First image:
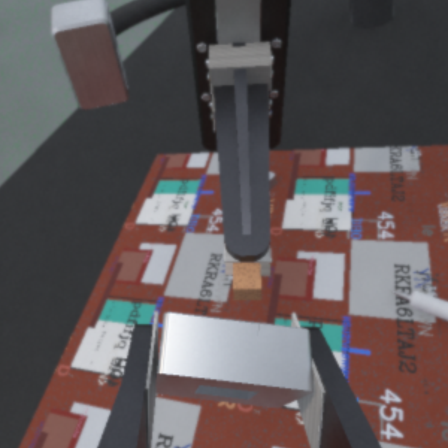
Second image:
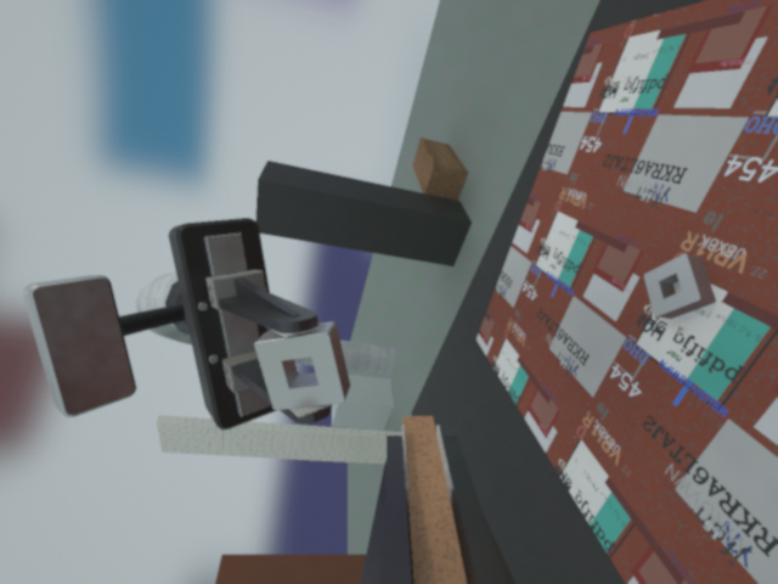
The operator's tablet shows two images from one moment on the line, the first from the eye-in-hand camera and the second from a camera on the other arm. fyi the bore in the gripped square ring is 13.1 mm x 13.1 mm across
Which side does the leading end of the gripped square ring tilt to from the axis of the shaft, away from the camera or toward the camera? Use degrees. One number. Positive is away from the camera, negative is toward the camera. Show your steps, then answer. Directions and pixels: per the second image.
Leading end at (300, 373)
10 mm back along its center line: (307, 362)
If it were straight, that would be at (305, 363)
The difference has a component of 1.6 px toward the camera
At about 2.12 px/mm, that's 1.6 / 2.12 = 0.8 mm
Its tail end leans asin(0.8 / 10) = 5° that way, so its leading end points away from the camera
Final answer: 5

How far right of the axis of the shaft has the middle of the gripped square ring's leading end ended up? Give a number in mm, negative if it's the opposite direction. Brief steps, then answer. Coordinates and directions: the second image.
Leading end at (300, 373), shaft at (417, 429)
Gap along the axis ≈ 30.8 mm
Pushed straight on, it lands at (279, 413)
Its miss has a component of 138.9 px left
Scale that way ≈ 2.99 px/mm
Offset = 138.9 / 2.99 = 46.5 mm
Final answer: -46.5

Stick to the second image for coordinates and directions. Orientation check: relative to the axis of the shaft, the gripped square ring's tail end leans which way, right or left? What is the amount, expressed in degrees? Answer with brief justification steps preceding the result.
Leading end at (300, 373)
10 mm back along its center line: (307, 362)
If it were straight, that would be at (305, 363)
The difference has a component of 1.9 px right
At about 2.31 px/mm, that's 1.9 / 2.31 = 0.8 mm
Its tail end leans asin(0.8 / 10) = 5° that way, so its leading end points left
Final answer: 5 deg right

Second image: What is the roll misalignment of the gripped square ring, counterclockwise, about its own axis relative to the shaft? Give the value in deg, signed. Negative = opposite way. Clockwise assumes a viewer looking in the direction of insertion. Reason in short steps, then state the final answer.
Across its leading end, its midline runs from (263, 377) to (337, 368)
Matched to the shaft, that would run from (262, 371) to (338, 374)
So it's rolled about 10° clockwise
Final answer: -10

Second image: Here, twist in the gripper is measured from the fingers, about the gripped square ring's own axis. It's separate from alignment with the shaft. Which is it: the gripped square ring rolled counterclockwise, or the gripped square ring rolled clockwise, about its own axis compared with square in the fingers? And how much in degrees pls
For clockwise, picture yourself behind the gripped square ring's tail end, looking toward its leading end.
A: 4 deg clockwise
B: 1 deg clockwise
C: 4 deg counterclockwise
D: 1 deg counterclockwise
A

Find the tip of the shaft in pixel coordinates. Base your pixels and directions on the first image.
(247, 294)

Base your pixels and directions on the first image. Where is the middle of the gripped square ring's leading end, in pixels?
(227, 337)

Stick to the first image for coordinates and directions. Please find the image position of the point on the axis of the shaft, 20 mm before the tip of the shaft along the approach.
(249, 352)

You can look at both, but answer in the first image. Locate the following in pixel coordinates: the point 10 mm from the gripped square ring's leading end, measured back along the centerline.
(225, 382)

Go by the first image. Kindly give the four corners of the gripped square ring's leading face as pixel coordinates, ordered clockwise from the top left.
(164, 311), (311, 328), (277, 357), (160, 343)

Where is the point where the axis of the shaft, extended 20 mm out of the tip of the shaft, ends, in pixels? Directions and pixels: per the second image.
(413, 399)

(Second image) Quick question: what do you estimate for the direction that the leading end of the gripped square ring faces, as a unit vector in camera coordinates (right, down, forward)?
[-0.09, 0.28, -0.95]

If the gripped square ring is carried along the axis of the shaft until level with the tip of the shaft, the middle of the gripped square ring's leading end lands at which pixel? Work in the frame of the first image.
(226, 227)

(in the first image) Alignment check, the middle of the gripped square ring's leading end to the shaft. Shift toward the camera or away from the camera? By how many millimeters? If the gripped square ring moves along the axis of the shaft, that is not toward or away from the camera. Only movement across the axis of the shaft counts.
46.2 mm away
